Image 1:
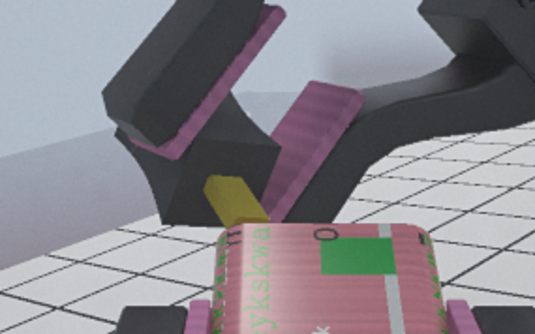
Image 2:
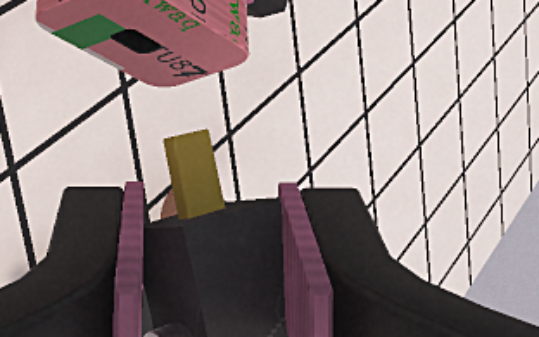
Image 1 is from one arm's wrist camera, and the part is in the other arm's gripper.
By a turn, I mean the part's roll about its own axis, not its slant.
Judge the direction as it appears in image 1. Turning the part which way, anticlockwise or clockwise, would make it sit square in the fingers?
clockwise
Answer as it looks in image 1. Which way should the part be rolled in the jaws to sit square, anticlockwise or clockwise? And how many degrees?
30° clockwise
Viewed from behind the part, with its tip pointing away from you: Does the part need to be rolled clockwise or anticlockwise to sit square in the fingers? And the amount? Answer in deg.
30° anticlockwise
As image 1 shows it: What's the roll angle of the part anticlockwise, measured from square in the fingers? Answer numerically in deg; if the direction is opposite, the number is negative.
30
